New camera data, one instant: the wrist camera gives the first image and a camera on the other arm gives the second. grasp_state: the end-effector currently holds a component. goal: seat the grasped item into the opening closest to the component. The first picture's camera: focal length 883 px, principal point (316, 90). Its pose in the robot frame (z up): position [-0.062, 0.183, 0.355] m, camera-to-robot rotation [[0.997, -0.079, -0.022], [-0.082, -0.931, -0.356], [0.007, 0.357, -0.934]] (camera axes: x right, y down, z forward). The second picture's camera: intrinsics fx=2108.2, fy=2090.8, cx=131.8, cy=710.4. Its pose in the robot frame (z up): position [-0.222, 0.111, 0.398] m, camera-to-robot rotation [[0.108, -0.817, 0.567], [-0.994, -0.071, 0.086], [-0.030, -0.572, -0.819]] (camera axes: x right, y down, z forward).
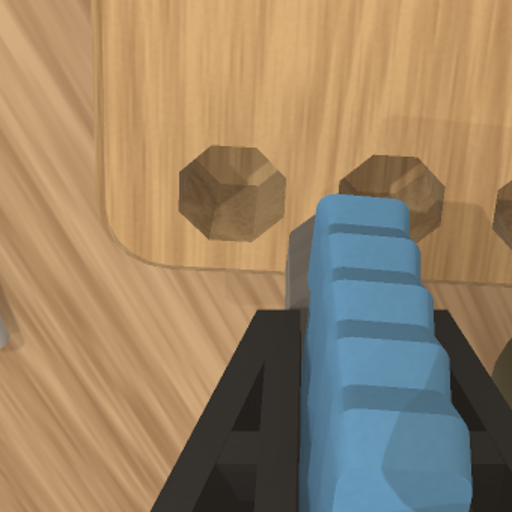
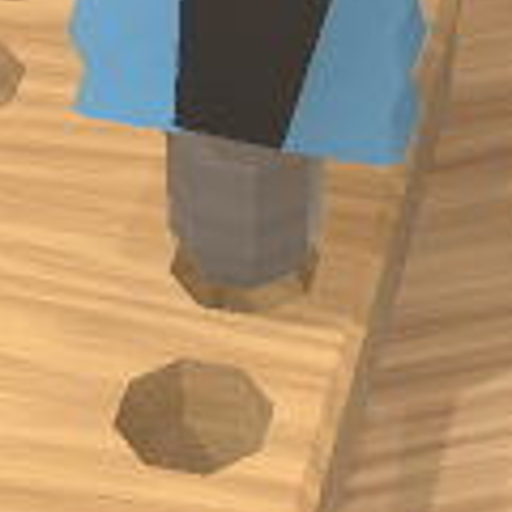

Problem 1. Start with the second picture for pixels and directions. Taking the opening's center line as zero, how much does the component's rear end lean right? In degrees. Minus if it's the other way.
-1
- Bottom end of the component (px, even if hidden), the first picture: (339, 240)
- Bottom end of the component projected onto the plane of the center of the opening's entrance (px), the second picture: (244, 313)
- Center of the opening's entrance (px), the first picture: (390, 203)
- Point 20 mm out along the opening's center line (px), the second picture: (247, 111)
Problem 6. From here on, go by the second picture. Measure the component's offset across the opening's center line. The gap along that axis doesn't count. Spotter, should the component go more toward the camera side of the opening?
No
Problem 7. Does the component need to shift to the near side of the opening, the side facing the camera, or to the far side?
far
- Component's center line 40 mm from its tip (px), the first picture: (362, 458)
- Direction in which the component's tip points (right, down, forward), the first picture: [-0.03, -0.34, 0.94]
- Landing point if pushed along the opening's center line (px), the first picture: (337, 210)
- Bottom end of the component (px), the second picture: (245, 253)
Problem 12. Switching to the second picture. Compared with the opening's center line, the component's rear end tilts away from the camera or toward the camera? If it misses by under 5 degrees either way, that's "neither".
neither
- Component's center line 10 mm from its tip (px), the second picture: (245, 174)
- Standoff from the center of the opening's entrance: 8.4 mm
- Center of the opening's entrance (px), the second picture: (245, 262)
